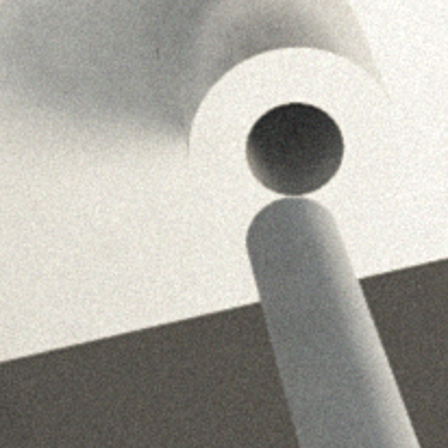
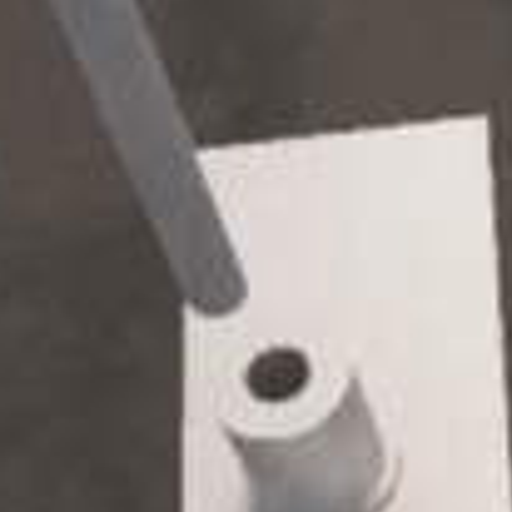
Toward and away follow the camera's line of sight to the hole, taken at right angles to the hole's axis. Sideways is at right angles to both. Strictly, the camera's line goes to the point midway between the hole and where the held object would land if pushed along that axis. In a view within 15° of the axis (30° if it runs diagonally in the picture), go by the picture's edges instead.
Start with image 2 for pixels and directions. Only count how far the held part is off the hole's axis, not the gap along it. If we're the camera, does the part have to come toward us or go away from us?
away from us
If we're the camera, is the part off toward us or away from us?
toward us
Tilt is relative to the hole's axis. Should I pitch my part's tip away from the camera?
Yes.
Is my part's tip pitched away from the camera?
No.
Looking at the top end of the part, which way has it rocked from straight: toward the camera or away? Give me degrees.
Away from the camera, 2°
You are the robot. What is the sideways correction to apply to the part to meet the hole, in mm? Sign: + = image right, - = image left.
+3 mm
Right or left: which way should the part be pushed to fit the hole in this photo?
It should be pushed to the right.
